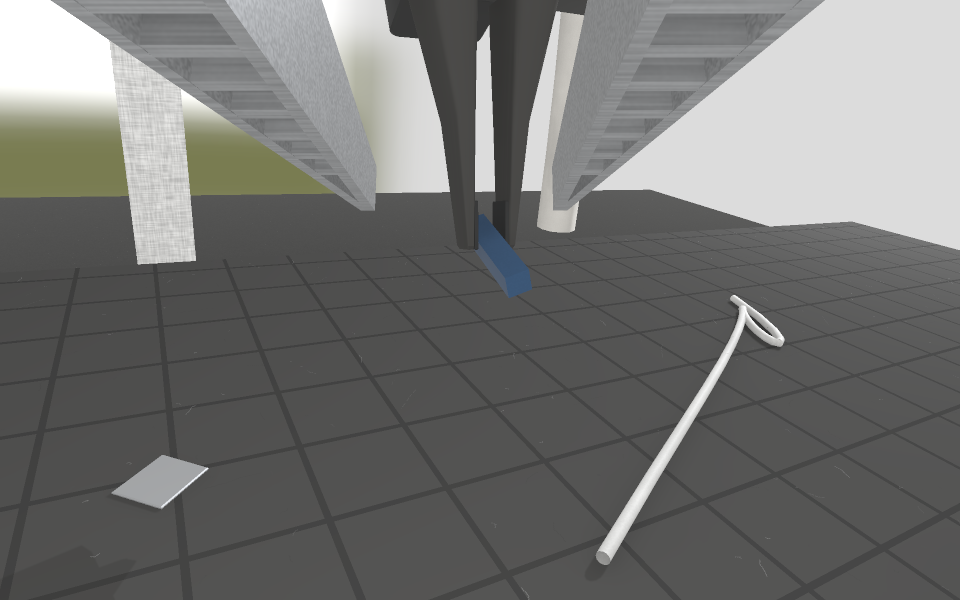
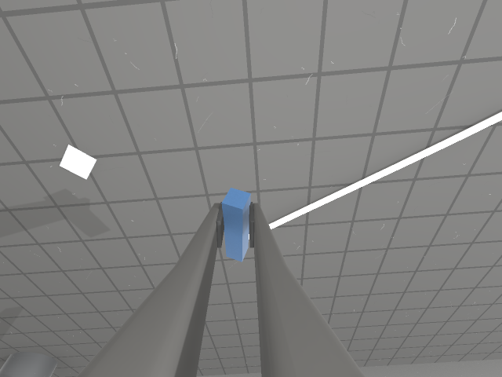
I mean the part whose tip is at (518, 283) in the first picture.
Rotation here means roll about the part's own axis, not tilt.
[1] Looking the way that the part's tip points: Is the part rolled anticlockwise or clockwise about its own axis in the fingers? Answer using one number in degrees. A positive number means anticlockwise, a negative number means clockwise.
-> -21.1

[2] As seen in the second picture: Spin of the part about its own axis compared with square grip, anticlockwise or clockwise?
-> clockwise

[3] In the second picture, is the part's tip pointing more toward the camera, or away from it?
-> away
